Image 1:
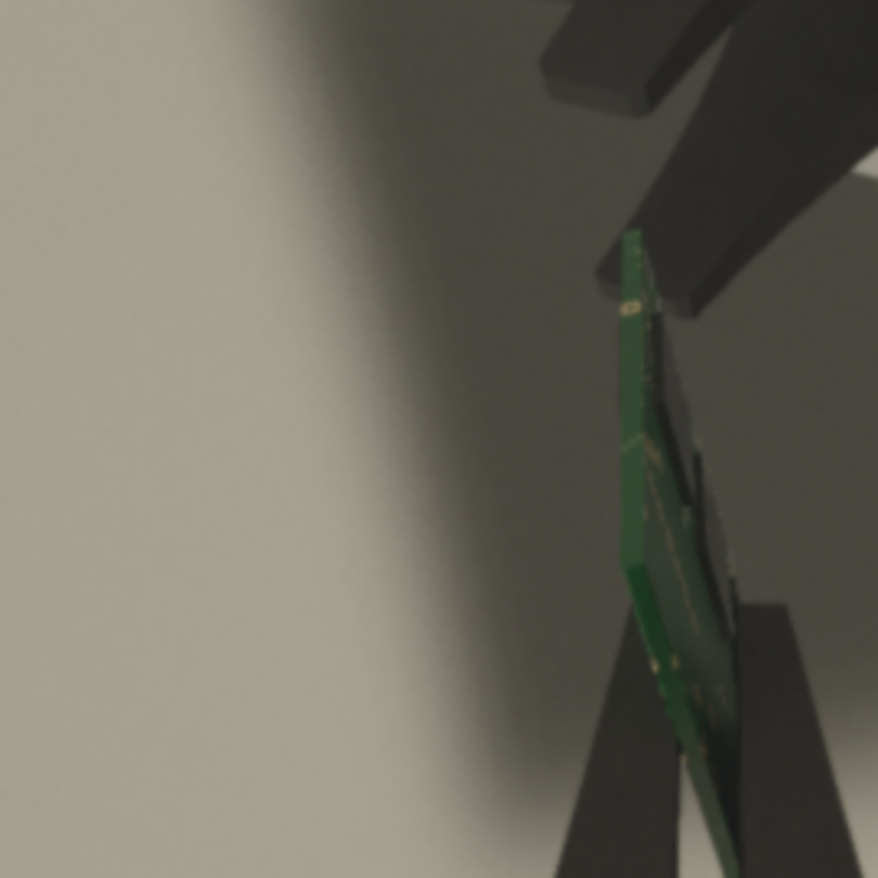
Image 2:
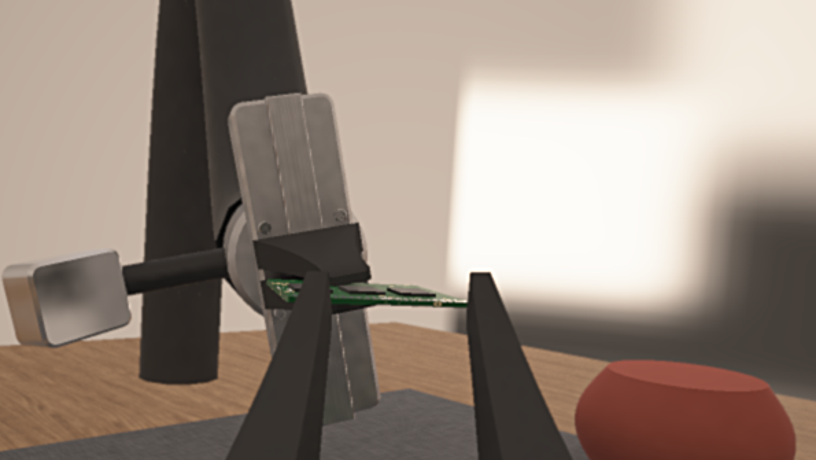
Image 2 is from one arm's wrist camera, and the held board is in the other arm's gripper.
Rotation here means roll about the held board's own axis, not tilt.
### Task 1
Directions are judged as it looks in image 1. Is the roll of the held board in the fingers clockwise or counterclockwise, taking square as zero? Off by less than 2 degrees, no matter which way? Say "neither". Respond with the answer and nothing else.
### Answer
counterclockwise

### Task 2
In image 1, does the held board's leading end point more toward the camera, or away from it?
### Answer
away

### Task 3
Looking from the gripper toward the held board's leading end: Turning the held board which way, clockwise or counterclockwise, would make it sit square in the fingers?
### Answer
clockwise
